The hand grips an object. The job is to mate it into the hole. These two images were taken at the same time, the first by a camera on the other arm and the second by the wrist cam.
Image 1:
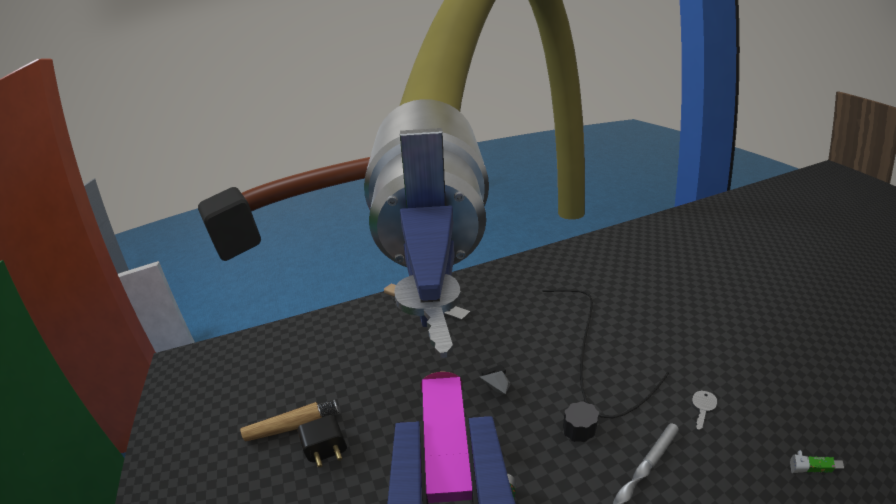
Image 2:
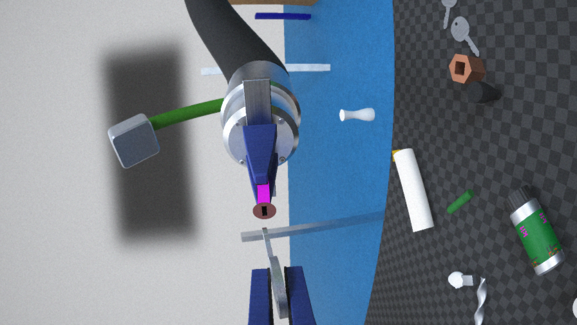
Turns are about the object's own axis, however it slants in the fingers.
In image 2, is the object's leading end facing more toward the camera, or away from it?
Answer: Away
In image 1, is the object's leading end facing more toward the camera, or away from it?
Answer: Toward
